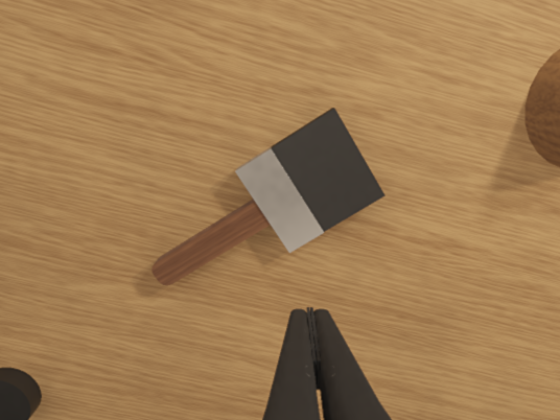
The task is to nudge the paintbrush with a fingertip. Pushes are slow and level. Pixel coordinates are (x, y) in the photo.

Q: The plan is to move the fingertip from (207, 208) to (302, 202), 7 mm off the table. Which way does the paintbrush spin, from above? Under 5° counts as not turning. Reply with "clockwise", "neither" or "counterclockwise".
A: neither
